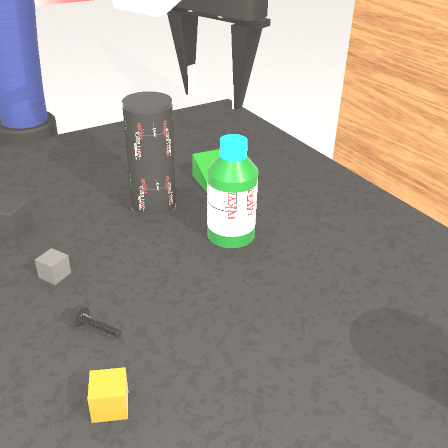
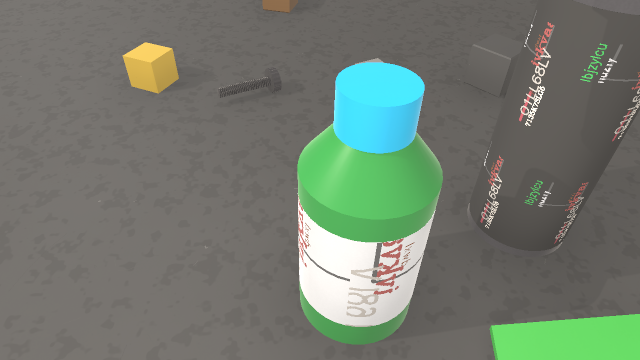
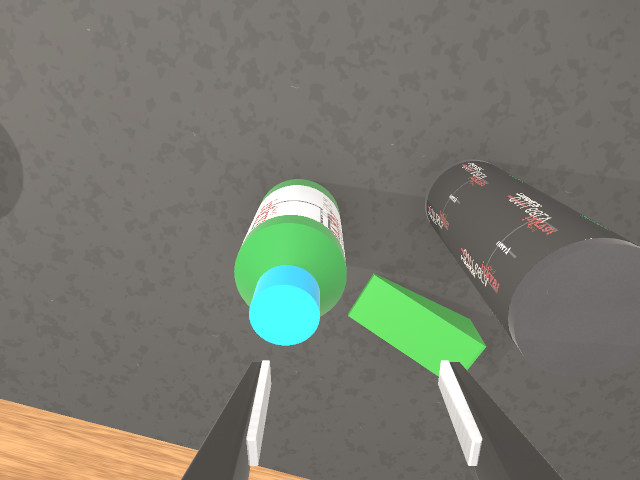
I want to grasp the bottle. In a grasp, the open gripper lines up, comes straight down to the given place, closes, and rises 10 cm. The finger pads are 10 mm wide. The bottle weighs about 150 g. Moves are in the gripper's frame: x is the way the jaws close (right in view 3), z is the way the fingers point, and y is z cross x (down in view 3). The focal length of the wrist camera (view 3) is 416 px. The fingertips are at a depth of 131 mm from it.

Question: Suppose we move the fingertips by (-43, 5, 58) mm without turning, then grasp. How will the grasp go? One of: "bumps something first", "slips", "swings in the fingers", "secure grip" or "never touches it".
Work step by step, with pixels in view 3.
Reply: Open fingertips: (191, 294) and (308, 293)
Their height above the table: 92 mm
Way in: a finger hits the bottle at (312, 313).
Answer: bumps something first
